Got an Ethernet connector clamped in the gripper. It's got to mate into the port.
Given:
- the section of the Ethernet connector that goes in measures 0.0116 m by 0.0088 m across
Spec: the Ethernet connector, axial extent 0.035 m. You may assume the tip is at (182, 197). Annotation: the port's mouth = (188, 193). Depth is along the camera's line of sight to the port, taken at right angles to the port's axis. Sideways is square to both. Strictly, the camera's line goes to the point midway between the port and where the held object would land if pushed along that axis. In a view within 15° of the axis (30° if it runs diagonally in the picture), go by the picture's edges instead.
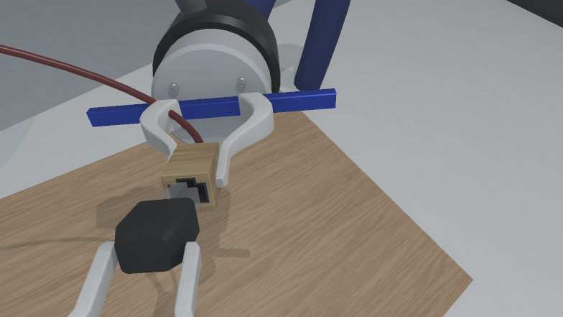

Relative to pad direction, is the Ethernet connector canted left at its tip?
no
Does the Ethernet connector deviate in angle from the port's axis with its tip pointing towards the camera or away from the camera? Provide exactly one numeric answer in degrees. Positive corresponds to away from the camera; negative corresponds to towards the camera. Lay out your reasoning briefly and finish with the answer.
If it were straight, the Ethernet connector would be seen about 36° from end-on
It's seen about 30° from end-on
Its rear end leans 36 - 30 = 6° towards the camera, so its tip points away from the camera
Final answer: 6
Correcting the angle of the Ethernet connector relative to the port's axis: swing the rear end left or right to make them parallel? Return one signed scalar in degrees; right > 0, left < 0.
6
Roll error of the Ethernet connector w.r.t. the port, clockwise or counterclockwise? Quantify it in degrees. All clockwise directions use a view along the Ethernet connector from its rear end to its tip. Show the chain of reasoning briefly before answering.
Across its tip, its midline runs from (166, 198) to (199, 195)
Matched to the port, that would run from (166, 197) to (199, 196)
So it's rolled about 2° counterclockwise
Final answer: counterclockwise, 2 degrees
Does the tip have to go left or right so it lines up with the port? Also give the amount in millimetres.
right, 1.5 mm
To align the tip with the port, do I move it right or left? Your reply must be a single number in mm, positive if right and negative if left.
1.5
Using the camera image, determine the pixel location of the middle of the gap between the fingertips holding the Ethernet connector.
(153, 246)
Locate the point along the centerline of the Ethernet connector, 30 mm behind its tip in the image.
(150, 245)
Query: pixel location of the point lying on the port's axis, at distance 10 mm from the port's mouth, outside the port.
(182, 210)
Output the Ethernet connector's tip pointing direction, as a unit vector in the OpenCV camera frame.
[0.06, -0.32, 0.94]
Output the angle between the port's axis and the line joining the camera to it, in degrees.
35 degrees
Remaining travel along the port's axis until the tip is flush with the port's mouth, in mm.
3.8 mm
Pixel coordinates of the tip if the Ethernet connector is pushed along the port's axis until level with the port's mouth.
(185, 191)
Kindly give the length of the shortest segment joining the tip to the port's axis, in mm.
1.7 mm
